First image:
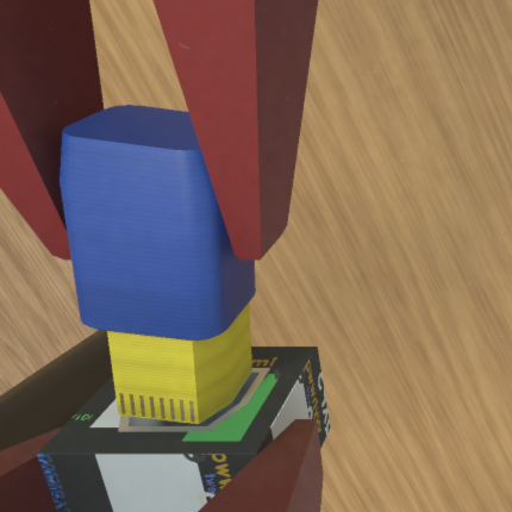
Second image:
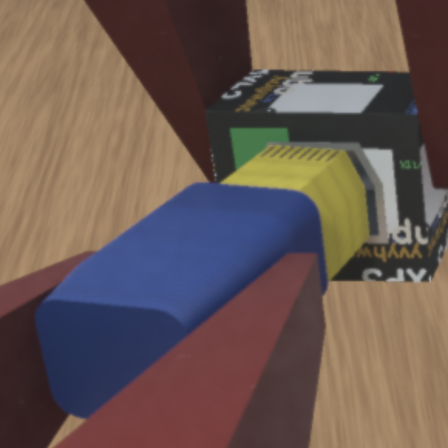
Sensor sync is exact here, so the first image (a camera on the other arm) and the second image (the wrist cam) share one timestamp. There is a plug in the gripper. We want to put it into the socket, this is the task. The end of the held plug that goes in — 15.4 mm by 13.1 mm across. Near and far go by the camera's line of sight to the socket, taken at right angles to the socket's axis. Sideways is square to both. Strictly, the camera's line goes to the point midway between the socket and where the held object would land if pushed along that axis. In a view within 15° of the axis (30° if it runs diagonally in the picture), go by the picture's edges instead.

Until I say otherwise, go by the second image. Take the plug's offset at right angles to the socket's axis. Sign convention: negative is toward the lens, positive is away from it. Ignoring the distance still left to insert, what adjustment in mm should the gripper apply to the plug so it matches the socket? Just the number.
1.3
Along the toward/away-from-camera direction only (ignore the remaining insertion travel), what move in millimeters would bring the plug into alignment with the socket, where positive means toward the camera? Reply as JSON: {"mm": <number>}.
{"mm": -1.3}
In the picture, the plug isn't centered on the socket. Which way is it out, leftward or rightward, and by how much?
Leftward, 0.9 mm
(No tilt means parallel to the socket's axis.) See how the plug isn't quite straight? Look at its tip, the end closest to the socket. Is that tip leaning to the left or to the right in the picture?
Right
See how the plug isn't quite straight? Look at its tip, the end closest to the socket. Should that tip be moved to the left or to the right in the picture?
Left
